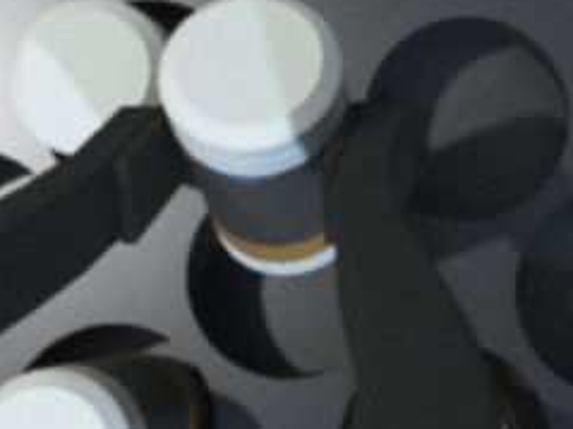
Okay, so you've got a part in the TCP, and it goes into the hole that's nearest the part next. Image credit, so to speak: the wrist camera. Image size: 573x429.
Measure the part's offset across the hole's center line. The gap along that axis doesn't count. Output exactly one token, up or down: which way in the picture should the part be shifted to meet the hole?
down

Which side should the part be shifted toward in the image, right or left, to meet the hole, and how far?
Left, 1.1 mm

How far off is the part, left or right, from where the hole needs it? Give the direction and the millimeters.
1.1 mm right

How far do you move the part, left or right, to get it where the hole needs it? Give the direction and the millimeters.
1.1 mm left

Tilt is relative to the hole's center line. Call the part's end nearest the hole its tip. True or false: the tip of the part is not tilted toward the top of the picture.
True

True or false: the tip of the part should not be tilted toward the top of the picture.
False

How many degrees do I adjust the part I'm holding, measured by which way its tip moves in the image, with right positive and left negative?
2°
